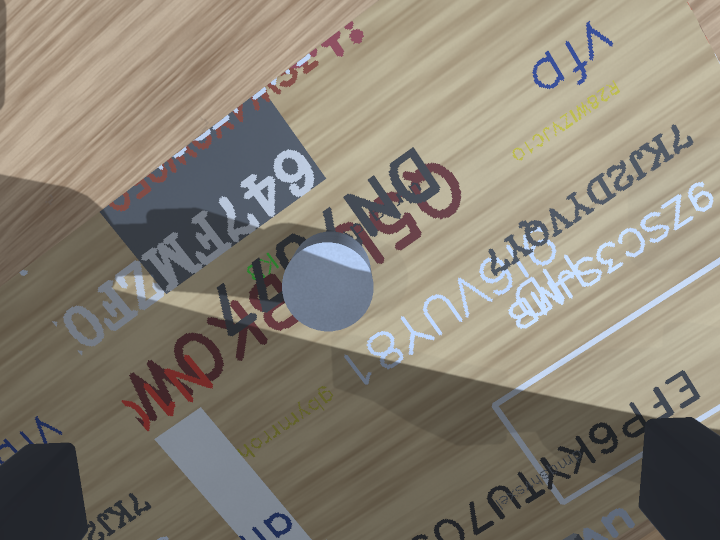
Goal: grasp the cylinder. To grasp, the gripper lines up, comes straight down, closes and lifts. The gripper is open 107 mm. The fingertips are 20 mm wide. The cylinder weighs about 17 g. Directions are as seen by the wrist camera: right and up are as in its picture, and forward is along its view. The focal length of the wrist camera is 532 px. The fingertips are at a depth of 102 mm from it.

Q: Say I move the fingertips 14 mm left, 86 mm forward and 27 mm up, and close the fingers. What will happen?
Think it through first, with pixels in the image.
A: Open fingertips: [169, 310] and [472, 299]
Their height above the table: 15 mm
Way in: clear.
The fingers overlap it by 11 mm from their tips.
Width at the pads: 29 mm
Once gripped, the pads press on it head-on.
Weight: about 17 g
Center of mass: [329, 278], 8 mm horizontally from the middle of where it's gripped
The pads can hold that.
Answer: It's held firmly, and lifts cleanly.

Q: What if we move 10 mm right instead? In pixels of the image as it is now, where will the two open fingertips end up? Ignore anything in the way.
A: [132, 489] and [691, 466]

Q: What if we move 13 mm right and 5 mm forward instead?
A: [159, 479] and [693, 457]
